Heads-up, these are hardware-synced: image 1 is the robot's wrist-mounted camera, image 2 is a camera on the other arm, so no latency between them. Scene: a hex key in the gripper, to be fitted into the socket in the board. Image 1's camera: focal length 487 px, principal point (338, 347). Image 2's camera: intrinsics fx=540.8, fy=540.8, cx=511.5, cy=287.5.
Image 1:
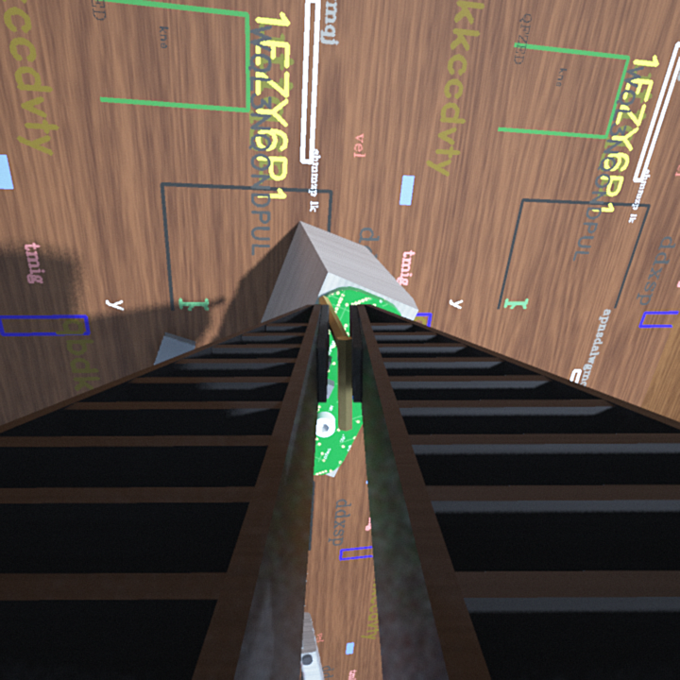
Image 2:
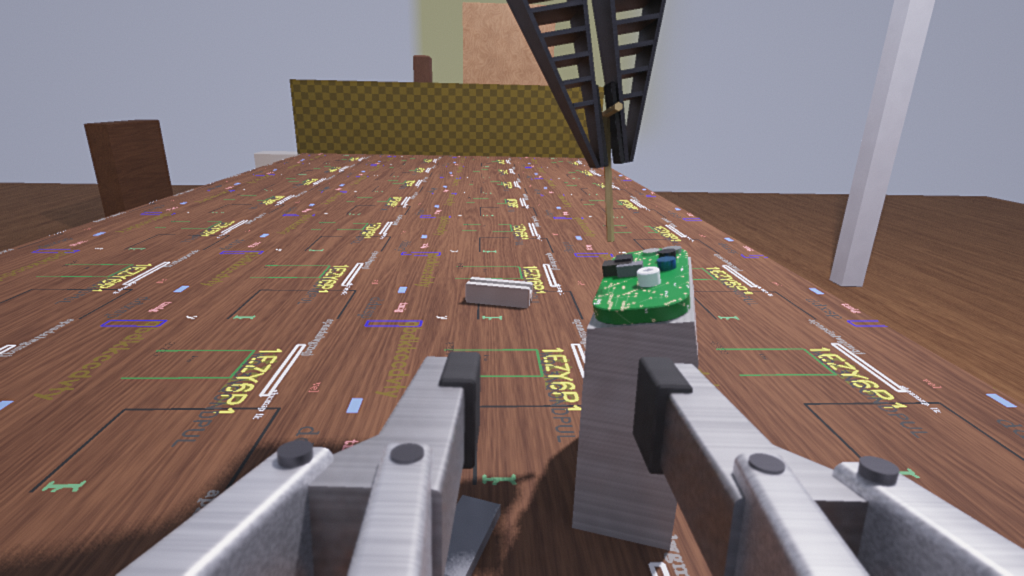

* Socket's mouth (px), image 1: (323, 428)
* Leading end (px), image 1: (323, 300)
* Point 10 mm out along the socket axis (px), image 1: (322, 444)
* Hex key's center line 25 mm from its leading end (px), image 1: (331, 318)
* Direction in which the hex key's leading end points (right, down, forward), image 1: [-0.11, -0.27, 0.96]
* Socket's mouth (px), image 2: (647, 269)
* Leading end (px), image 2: (610, 241)
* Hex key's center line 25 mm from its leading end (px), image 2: (608, 179)
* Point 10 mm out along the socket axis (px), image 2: (644, 240)
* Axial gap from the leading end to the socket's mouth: 1.6 mm
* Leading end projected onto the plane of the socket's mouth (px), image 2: (611, 245)
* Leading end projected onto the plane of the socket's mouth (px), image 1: (323, 299)

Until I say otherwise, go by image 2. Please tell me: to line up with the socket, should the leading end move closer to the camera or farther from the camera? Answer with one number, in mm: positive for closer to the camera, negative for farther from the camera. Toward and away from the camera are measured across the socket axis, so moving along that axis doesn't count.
43.0

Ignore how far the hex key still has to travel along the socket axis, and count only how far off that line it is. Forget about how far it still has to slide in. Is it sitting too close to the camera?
No

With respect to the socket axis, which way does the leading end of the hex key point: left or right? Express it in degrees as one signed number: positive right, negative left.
-5

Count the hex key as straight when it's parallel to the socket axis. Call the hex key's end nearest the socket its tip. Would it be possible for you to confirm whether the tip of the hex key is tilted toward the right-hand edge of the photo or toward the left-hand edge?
It is tilted toward the left-hand edge.

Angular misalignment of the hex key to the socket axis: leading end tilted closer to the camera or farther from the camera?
Closer

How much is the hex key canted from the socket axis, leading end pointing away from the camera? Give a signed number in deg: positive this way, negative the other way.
-8

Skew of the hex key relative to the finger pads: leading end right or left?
Left

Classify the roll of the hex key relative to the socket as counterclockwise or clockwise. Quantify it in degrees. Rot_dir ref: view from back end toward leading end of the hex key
Can't tell exactly from this view: somewhere between 0° and 28° counterclockwise. A closer look or another angle would help.

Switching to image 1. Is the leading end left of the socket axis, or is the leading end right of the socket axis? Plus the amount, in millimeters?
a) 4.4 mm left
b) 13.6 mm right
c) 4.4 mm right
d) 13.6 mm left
a

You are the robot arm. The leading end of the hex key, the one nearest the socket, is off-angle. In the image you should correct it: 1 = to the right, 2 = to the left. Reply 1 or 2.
1

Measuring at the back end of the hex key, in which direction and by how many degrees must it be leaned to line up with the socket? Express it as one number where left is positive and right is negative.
+7°
